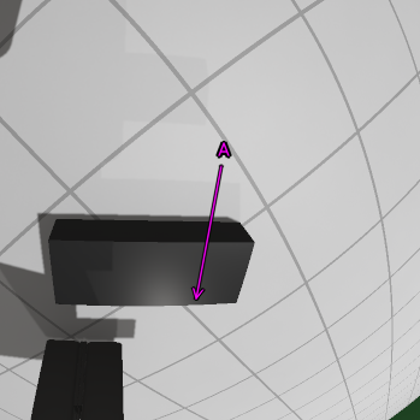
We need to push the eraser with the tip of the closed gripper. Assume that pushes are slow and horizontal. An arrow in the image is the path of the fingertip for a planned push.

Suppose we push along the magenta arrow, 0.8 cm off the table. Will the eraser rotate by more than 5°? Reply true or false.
true
